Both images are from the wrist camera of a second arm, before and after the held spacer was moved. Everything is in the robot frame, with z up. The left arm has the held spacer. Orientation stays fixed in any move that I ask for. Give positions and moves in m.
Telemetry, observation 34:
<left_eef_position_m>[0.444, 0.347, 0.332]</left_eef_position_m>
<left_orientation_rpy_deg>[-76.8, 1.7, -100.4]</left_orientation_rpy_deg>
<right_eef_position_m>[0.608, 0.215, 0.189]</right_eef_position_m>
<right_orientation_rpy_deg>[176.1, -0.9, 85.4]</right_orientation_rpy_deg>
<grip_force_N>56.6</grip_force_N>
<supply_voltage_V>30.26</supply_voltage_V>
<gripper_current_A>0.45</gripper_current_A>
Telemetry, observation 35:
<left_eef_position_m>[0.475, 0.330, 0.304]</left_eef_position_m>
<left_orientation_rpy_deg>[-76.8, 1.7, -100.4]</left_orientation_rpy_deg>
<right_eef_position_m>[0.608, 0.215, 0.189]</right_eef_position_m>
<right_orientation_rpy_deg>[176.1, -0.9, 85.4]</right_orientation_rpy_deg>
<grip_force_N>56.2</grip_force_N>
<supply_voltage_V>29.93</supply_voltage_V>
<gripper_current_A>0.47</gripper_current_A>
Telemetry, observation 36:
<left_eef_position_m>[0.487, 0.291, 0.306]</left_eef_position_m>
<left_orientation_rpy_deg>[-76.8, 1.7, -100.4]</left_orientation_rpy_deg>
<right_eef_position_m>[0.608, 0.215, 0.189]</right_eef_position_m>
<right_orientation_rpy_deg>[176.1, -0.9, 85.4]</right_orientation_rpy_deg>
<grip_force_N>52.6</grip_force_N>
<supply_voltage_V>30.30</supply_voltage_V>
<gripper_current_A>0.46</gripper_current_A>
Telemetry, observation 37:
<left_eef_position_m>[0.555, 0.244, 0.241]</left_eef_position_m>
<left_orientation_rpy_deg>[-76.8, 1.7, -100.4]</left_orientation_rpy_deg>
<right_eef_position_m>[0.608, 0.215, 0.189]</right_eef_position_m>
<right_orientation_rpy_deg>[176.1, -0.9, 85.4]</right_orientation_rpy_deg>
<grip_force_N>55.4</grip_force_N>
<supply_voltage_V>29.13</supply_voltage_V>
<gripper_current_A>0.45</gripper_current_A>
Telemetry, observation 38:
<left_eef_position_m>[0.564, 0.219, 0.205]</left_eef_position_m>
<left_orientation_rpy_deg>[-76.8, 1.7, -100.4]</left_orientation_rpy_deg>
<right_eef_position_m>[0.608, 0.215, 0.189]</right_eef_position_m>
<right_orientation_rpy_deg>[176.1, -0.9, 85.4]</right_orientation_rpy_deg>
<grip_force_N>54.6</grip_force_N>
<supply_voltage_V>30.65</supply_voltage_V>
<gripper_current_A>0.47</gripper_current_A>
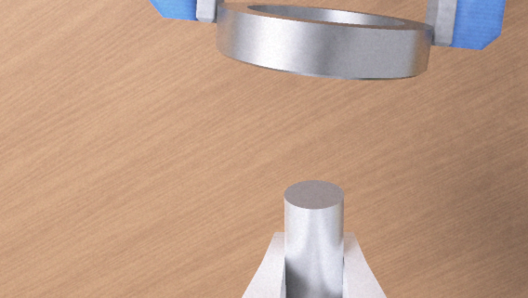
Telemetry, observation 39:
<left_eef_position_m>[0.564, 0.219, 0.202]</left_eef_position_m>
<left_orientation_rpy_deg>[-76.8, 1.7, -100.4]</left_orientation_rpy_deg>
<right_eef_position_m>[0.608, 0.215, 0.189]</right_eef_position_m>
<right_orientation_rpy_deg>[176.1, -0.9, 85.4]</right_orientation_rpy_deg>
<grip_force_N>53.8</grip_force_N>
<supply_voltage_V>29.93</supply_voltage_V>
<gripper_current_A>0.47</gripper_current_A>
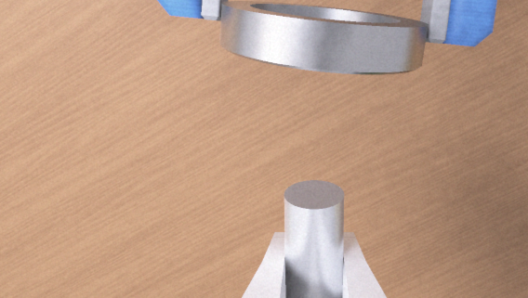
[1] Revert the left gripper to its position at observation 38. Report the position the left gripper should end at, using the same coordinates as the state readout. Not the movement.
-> [0.564, 0.219, 0.205]
